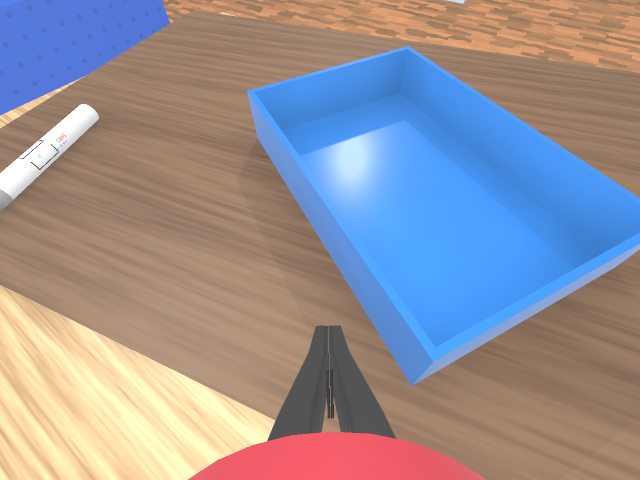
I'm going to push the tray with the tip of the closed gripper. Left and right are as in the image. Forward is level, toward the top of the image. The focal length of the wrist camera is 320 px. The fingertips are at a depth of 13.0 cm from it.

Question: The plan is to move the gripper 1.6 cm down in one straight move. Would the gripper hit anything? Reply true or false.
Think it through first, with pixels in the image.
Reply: Path of the gripper's tip: (328, 346) to (329, 357)
Height above the table: 3.2 cm to 1.7 cm
Nothing is in the way.
Answer: false

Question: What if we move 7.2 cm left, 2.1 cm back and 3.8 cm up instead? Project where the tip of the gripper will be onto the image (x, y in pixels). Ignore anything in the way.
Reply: (68, 379)

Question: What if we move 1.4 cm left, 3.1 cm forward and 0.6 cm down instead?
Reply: (298, 286)

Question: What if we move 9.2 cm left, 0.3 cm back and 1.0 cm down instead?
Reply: (116, 362)
